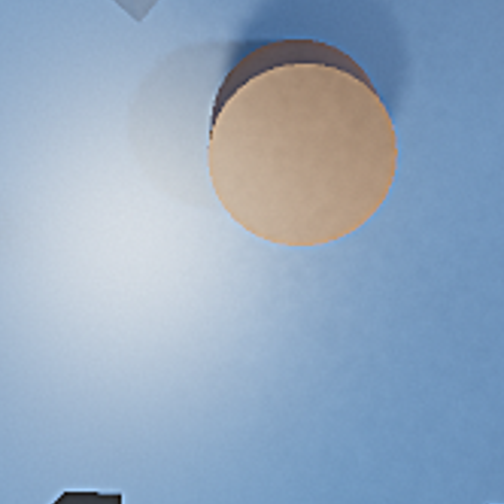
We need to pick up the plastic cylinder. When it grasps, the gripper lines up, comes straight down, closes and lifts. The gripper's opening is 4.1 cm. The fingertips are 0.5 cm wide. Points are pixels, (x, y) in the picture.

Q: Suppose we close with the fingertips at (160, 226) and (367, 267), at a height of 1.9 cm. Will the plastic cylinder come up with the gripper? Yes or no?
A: No
